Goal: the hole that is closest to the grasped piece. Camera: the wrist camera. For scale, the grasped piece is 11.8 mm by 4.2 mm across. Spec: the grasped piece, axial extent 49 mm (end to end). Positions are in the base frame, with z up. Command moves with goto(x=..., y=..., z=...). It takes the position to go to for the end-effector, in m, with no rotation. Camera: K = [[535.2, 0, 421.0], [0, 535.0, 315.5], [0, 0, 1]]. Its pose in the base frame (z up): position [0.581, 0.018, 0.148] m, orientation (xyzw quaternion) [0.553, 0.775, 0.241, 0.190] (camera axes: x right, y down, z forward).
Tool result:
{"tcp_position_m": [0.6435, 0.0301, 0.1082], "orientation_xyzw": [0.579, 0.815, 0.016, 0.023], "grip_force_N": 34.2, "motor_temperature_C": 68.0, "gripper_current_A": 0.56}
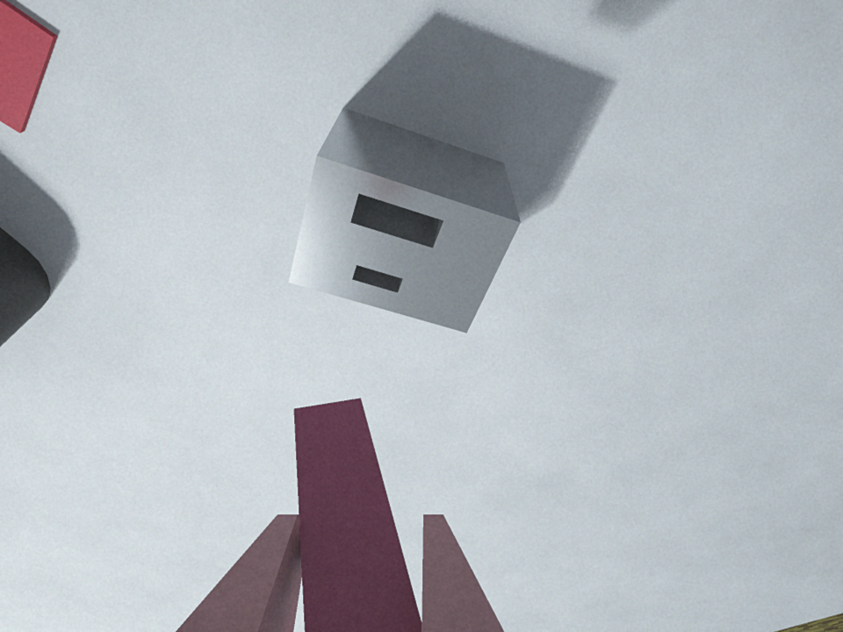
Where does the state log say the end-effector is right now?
[0.6435, 0.0301, 0.1082]
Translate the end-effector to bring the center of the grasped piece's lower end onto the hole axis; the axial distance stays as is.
goto(x=0.6437, y=0.0344, z=0.1082)
